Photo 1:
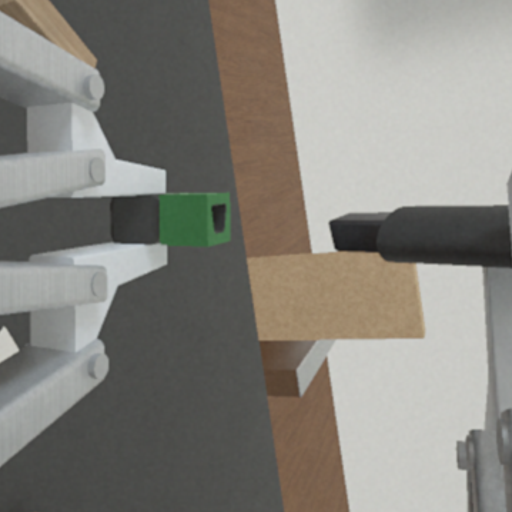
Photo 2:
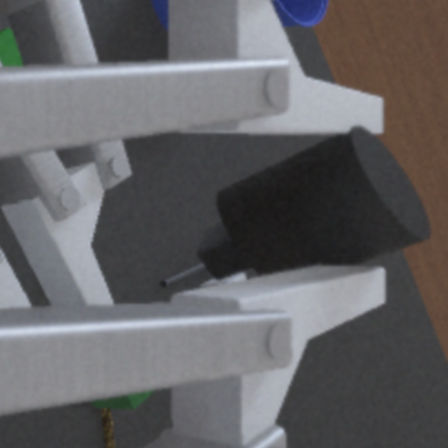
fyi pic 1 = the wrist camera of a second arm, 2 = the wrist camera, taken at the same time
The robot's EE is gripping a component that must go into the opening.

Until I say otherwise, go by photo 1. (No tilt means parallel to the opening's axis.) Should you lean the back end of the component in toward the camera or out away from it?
away

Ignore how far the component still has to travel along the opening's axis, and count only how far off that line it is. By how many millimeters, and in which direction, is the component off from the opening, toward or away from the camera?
20.5 mm toward the camera

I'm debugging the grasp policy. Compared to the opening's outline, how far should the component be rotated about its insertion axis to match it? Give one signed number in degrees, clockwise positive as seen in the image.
6°

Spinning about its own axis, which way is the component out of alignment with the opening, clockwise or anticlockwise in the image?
It's out anticlockwise.

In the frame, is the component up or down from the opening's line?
It's down from the line in the frame.
